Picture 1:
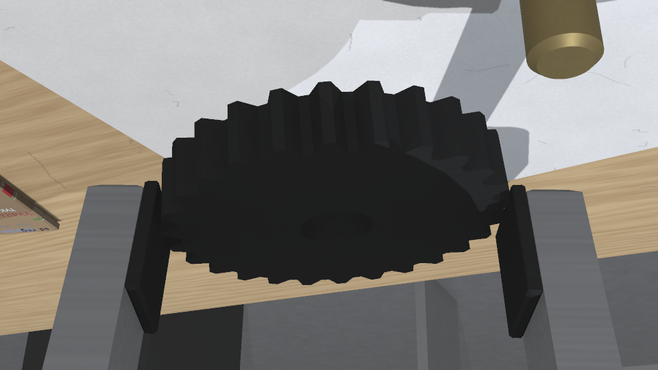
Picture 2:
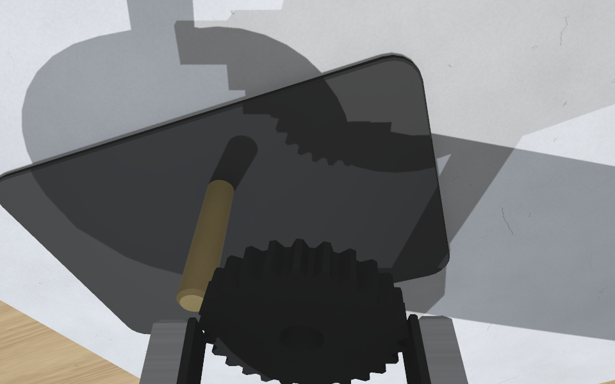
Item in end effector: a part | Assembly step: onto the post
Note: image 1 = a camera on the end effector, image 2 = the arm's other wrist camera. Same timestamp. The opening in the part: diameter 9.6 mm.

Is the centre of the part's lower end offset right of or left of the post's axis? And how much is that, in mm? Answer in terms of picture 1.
left, 30.4 mm

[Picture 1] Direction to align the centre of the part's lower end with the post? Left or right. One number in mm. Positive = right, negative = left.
+30.4

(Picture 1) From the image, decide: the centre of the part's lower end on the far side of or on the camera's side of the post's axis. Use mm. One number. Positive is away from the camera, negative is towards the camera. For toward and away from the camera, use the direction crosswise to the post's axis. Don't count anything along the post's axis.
+6.6

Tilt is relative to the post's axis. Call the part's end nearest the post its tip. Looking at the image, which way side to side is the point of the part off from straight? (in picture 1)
Left
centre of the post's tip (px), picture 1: [565, 63]
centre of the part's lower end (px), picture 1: [332, 174]
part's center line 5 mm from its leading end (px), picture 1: [335, 209]
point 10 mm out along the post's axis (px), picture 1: [576, 133]
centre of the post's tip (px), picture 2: [193, 303]
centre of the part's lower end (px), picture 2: [304, 308]
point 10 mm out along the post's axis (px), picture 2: [185, 338]
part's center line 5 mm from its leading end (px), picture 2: [302, 327]
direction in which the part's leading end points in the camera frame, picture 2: [0.07, -0.63, 0.78]
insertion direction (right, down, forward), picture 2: [-0.02, -0.62, 0.78]
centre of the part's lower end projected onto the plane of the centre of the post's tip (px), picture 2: [304, 273]
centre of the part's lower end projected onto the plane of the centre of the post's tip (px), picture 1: [333, 109]
